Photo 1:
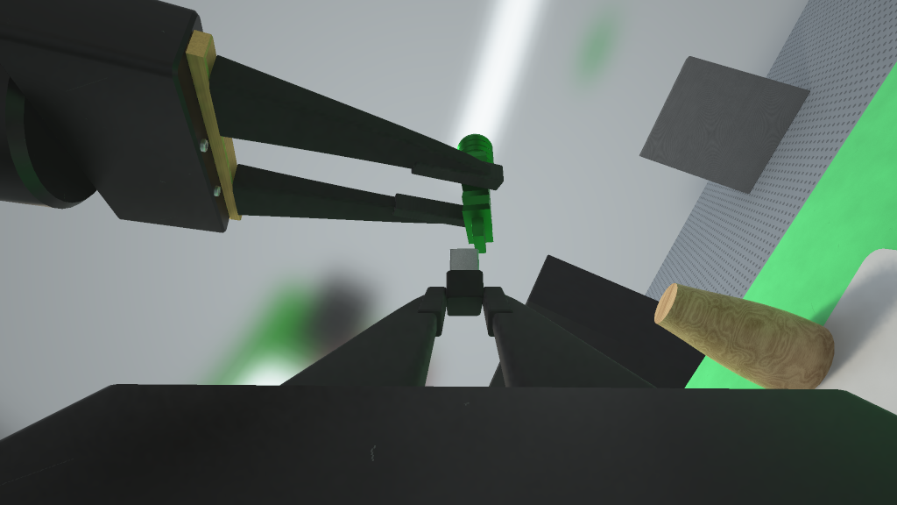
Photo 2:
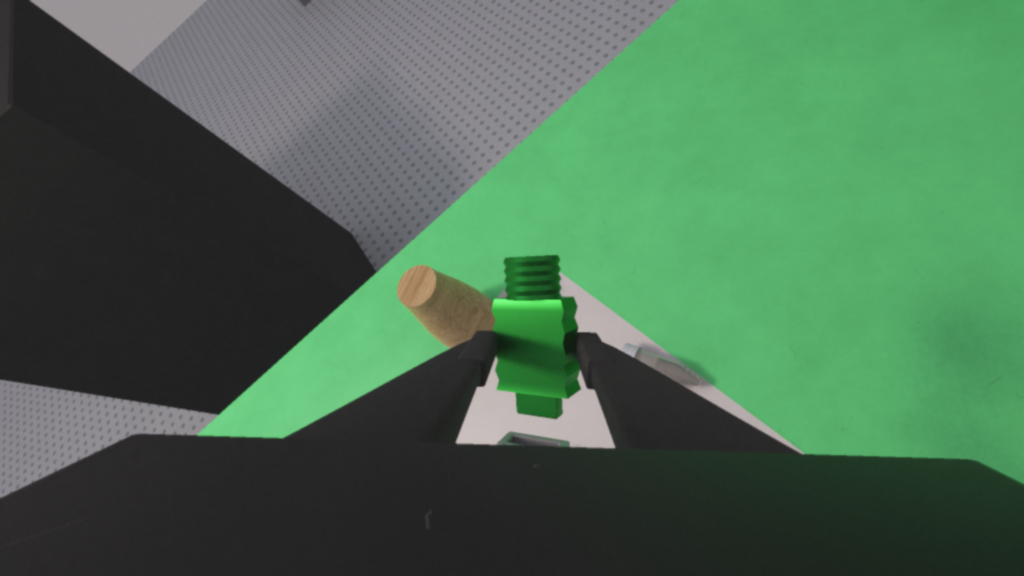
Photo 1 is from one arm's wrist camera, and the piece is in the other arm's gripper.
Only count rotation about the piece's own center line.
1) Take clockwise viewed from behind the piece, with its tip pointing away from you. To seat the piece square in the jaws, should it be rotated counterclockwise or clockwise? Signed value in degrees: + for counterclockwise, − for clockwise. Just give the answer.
27.7
